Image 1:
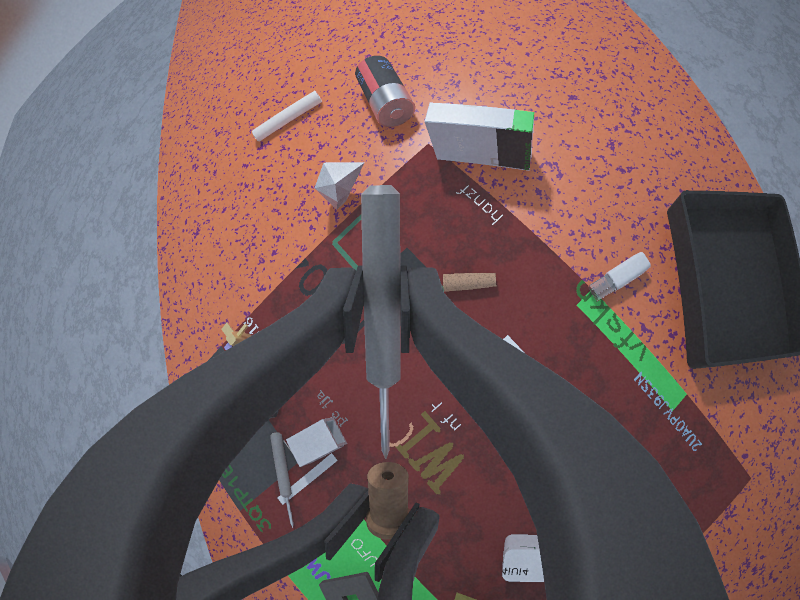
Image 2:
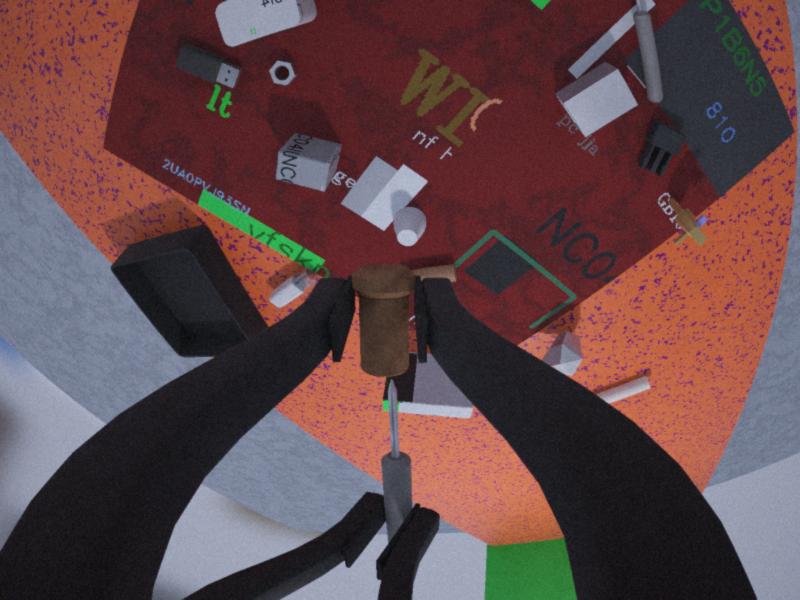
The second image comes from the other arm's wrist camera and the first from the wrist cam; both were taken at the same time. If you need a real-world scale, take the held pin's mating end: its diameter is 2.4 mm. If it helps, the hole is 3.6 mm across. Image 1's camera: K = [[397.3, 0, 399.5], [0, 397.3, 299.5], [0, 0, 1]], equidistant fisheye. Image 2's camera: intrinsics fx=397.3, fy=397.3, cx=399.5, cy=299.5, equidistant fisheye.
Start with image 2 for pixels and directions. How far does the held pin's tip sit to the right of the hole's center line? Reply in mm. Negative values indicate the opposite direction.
2
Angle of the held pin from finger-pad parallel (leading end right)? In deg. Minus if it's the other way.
0
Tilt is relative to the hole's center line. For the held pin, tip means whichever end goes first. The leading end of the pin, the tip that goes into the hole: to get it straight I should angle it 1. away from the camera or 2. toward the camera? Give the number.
1
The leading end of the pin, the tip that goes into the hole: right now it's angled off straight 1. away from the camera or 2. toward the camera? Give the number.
2
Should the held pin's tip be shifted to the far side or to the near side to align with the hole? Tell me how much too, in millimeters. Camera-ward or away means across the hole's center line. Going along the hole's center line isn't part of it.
2 mm to the near side
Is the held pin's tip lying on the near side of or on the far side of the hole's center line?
Far side
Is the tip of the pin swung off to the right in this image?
No.
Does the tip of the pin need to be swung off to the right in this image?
Yes.
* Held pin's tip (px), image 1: [385, 458]
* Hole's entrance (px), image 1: [387, 474]
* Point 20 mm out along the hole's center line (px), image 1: [386, 423]
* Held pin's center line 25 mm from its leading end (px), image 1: [383, 385]
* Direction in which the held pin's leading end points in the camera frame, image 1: [0.00, 0.96, 0.29]
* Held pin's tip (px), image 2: [391, 379]
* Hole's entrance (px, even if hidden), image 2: [384, 367]
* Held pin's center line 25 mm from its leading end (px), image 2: [395, 453]
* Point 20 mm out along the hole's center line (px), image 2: [385, 434]
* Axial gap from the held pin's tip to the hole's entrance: 4 mm
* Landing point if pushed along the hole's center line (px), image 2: [391, 364]
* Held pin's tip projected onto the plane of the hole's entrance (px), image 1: [386, 468]
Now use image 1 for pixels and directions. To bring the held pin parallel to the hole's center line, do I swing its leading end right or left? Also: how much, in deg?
0°
